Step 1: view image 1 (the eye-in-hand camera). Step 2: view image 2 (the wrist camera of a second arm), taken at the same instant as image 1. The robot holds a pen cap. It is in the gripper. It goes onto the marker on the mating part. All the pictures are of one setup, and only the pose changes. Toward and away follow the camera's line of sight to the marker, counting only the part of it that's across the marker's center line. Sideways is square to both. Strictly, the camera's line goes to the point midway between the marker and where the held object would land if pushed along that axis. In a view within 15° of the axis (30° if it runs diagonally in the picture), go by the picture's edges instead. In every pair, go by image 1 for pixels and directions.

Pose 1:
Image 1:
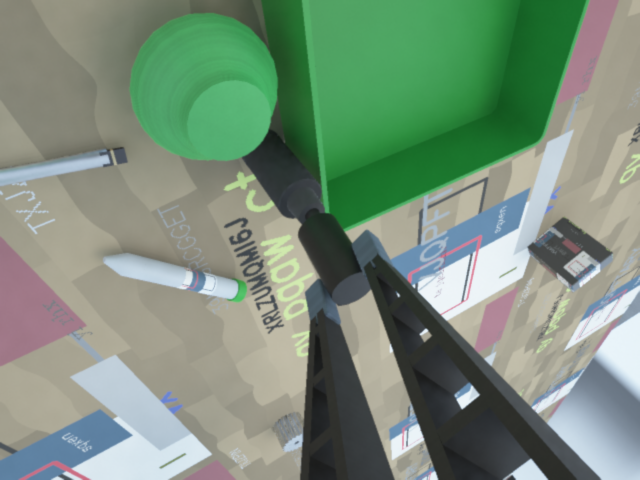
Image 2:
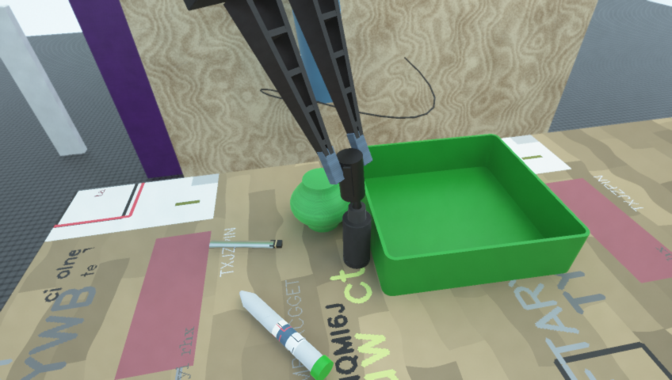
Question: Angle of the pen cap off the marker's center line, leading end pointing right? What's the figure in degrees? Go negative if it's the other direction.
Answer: 4.6

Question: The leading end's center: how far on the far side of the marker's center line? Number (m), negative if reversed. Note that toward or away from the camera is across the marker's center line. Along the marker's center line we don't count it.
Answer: -0.0025

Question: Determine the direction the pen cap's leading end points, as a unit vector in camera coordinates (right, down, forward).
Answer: [-0.40, -0.67, 0.62]

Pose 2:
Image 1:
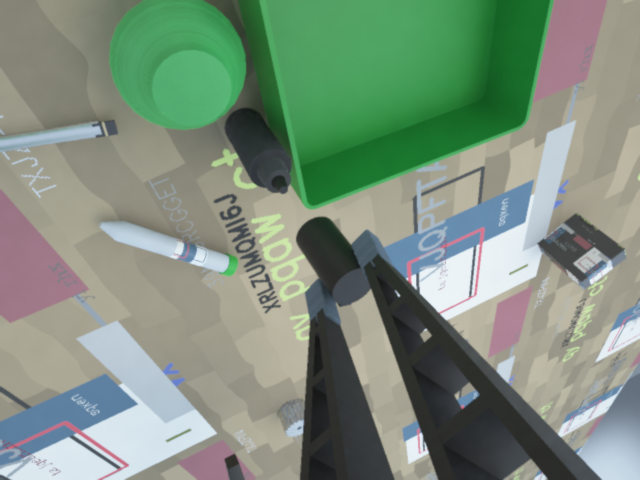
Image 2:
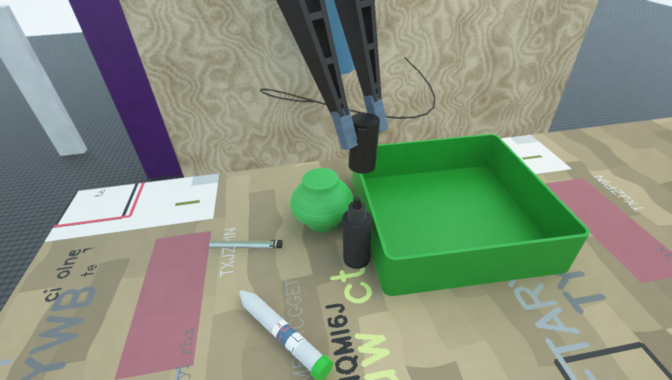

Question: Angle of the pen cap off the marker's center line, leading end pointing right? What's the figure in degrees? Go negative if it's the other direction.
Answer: -2.7

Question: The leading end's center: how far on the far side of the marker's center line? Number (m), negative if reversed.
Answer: 0.0038

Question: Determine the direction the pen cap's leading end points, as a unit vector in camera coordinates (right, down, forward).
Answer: [-0.43, -0.59, 0.68]

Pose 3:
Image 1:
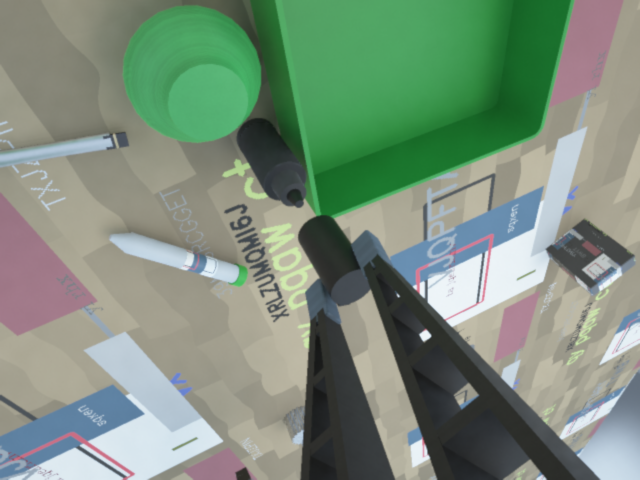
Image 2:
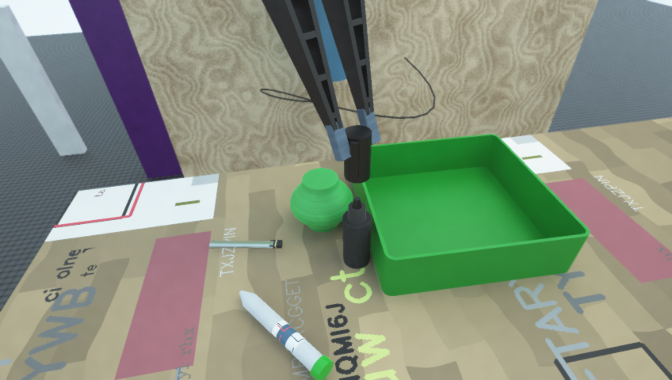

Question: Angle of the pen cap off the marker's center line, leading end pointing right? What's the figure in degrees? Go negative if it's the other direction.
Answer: 0.0

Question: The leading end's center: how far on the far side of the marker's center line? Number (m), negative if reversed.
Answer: 0.0000

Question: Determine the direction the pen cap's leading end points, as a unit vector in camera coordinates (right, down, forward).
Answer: [-0.39, -0.62, 0.68]
